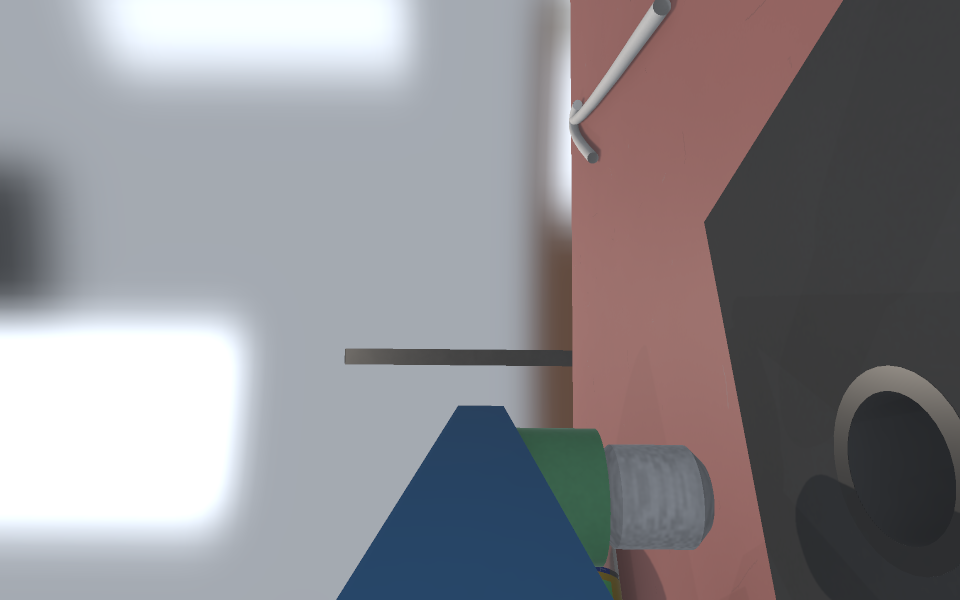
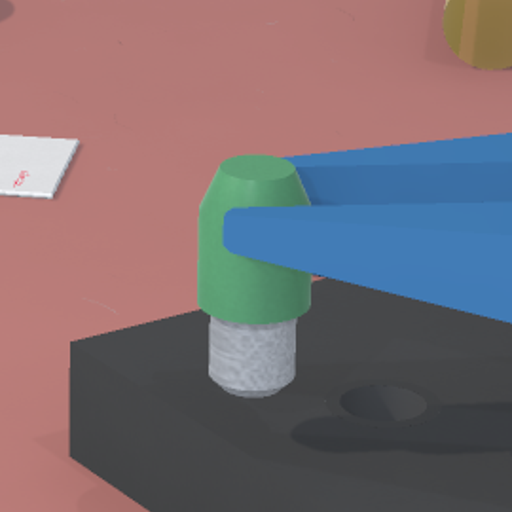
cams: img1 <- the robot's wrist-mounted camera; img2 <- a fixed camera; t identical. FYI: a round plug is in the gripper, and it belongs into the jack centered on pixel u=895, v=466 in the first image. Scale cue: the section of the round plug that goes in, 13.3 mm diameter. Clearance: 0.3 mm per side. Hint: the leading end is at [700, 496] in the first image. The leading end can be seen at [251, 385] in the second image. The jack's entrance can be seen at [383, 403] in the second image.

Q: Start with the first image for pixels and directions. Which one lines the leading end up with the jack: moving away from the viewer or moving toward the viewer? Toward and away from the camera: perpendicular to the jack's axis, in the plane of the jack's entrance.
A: Toward

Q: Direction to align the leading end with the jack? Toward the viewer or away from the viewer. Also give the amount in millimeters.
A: Toward, 25.6 mm
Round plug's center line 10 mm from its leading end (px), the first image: [626, 495]
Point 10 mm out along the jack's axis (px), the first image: [787, 465]
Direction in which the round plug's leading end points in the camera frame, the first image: [1.00, 0.01, 0.00]
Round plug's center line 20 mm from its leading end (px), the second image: [254, 265]
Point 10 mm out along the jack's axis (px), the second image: [385, 345]
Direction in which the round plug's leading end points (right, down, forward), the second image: [0.00, 0.95, 0.32]
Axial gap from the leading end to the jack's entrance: 9.1 mm
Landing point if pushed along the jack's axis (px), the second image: [249, 438]
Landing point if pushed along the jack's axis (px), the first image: [768, 496]
